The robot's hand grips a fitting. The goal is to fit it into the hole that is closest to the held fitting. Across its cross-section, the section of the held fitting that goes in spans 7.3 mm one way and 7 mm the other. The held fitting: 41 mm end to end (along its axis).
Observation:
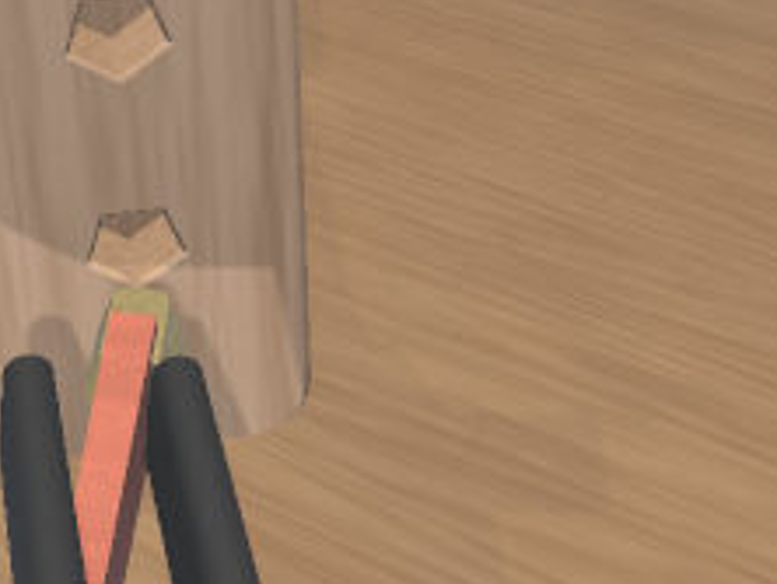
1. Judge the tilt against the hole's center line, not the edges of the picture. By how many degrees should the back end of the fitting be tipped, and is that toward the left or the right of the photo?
17°, toward the right.
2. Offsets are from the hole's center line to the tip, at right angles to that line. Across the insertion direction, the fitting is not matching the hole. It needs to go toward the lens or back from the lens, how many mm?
Toward the lens, 4 mm.
